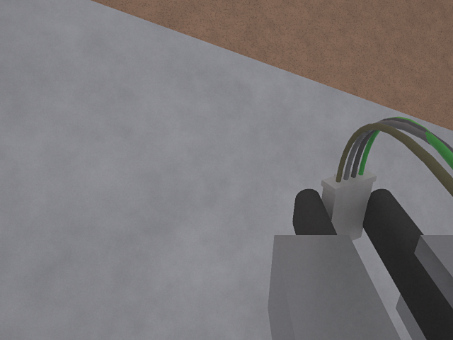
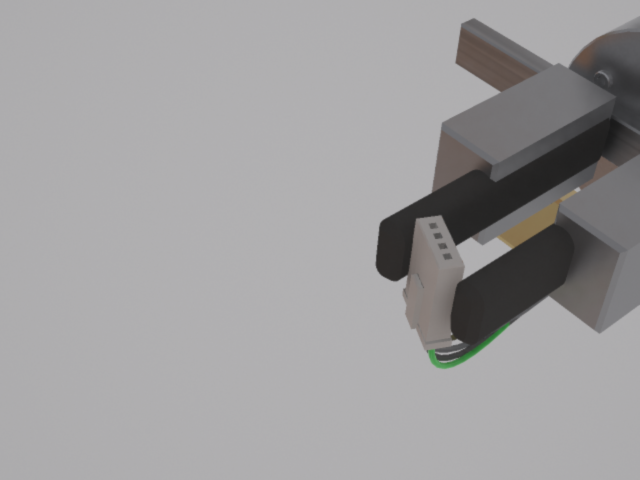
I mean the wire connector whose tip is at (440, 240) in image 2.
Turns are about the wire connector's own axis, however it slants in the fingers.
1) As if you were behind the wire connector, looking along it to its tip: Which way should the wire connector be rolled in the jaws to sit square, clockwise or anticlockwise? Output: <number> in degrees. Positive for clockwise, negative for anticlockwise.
26.1
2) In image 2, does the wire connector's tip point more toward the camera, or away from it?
Toward
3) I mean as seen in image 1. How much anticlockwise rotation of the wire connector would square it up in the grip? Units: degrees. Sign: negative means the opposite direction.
-26.1
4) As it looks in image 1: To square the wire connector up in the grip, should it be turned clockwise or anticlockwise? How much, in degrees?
Clockwise, 26.1°
